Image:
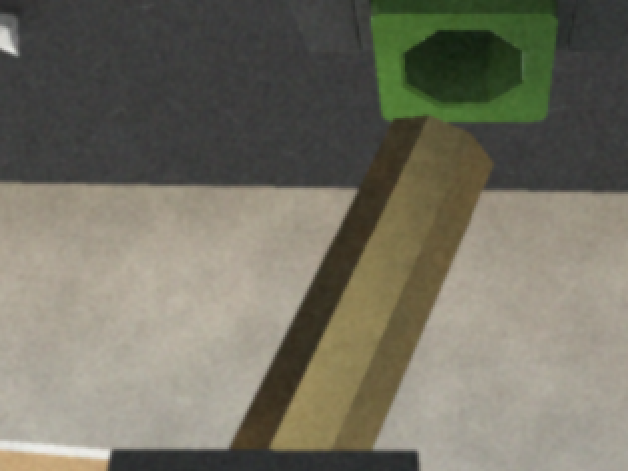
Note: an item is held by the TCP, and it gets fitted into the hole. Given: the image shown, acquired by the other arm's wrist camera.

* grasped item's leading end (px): (439, 152)
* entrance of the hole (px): (464, 71)
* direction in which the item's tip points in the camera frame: [0.34, -0.80, 0.49]
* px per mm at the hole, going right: 8.9
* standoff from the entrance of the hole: 10.7 mm
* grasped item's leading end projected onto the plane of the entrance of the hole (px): (440, 71)
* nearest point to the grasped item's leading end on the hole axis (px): (464, 151)
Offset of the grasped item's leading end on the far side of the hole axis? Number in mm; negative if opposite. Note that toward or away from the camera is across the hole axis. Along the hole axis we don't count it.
0.1
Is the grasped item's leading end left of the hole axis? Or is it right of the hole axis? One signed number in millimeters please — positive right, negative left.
-2.7
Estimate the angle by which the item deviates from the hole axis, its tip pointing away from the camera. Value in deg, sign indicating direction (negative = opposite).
2
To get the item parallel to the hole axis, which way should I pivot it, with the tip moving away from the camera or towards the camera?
towards
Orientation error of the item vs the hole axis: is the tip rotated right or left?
right
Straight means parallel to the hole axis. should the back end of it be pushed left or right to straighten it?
right
